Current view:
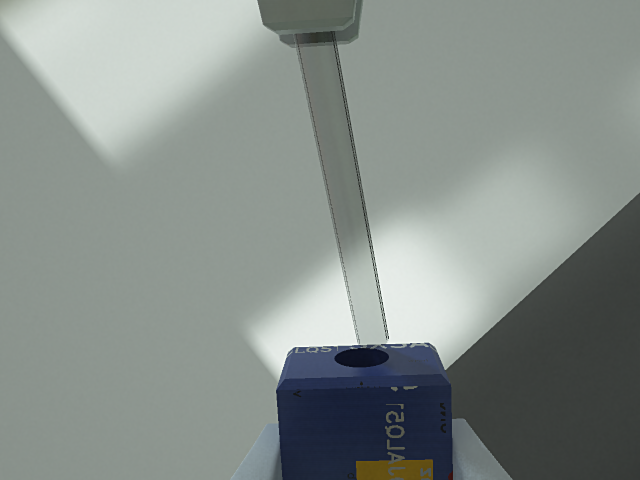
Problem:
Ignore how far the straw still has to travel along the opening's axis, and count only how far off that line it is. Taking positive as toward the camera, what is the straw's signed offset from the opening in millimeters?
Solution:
-3 mm

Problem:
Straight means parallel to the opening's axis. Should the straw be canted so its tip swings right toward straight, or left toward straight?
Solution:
Left

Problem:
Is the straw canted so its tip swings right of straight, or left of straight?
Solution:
Right

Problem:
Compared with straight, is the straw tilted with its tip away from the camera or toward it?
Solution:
It's tilted with its tip away from the camera.

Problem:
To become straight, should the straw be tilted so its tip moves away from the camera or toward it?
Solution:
It should be tilted so its tip moves toward the camera.

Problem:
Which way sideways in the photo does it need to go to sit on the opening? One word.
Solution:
left
